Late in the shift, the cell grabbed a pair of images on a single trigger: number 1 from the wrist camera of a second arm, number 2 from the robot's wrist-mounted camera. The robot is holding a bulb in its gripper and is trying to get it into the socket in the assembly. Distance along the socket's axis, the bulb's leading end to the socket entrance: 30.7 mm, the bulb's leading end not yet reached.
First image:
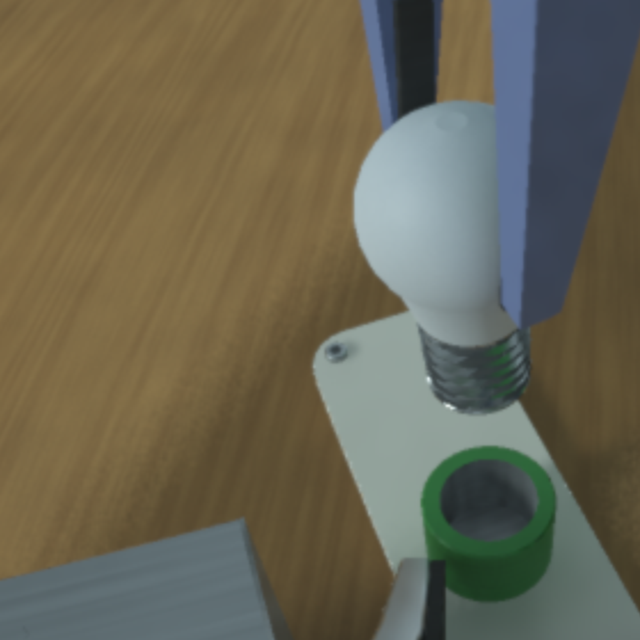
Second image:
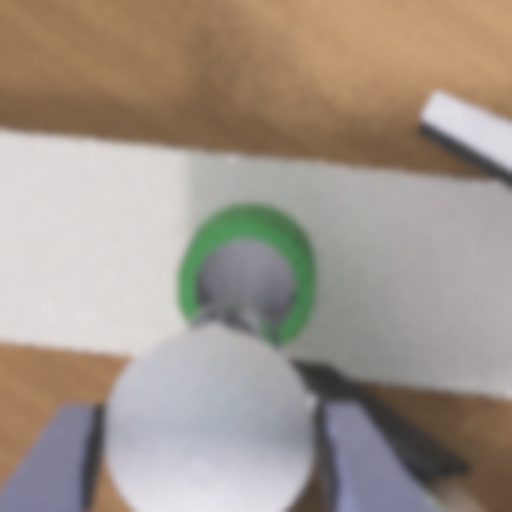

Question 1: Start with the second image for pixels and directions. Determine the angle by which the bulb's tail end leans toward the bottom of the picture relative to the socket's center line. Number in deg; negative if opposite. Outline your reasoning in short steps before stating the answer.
Leading end at [231, 351]
30 mm back along its center line: [208, 436]
If it were straight, that would be at [213, 423]
The difference has a component of 13.4 px toward the bottom of the picture
At about 8.55 px/mm, that's 13.4 / 8.55 = 1.6 mm
Its tail end leans asin(1.6 / 30) = 3° that way, so its leading end points toward the top of the picture
Final answer: 3
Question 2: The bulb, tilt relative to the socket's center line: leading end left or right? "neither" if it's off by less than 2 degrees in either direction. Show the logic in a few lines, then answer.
Leading end at [231, 351]
30 mm back along its center line: [208, 436]
If it were straight, that would be at [213, 423]
The difference has a component of 4.5 px left
At about 8.95 px/mm, that's 4.5 / 8.95 = 0.5 mm
Its tail end leans asin(0.5 / 30) = 1° that way, so its leading end points right
Final answer: neither
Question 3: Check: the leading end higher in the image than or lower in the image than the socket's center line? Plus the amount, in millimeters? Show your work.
Leading end at [231, 351], socket at [244, 289]
Gap along the axis ≈ 30.7 mm
Pushed straight in, it lands at [245, 296]
Its miss has a component of 6.7 px toward the bottom of the picture
Scale that way ≈ 6.5 px/mm
Offset = 6.7 / 6.5 = 1.0 mm
Final answer: lower, 1.0 mm
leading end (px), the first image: [479, 376]
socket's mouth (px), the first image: [488, 499]
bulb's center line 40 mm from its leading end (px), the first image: [452, 127]
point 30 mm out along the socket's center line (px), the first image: [486, 376]
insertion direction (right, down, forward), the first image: [0.03, 0.70, 0.71]
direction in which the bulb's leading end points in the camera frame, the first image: [0.08, 0.69, 0.72]
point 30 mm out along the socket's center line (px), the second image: [231, 342]
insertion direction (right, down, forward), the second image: [0.08, -0.23, 0.97]
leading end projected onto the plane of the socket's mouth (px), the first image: [482, 501]
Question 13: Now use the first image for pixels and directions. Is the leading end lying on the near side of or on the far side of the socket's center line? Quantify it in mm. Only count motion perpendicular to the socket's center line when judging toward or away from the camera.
near side, 0.5 mm
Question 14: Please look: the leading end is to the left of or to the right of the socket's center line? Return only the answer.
left
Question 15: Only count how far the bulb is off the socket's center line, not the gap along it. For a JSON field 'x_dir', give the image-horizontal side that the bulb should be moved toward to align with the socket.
right
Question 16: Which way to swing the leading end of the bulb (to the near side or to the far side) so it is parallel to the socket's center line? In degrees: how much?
near side, 1 degree
